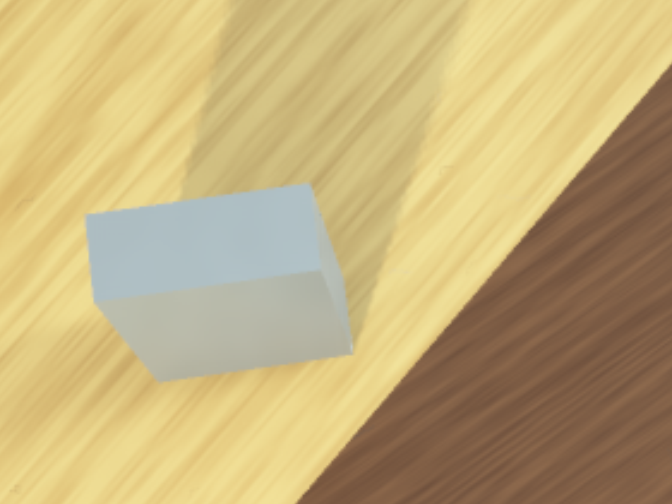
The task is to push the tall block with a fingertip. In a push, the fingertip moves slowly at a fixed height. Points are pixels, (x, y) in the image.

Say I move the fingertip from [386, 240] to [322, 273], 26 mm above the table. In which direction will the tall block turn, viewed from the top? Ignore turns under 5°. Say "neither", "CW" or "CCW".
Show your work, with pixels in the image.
In the image, it goes mostly left.
The center of mass is at [228, 289]. Projected to the push's height, it's at [242, 313].
The push's line passes through the center of mass.
Pushing left, through the center of mass, slides it with almost no turn.
Answer: neither
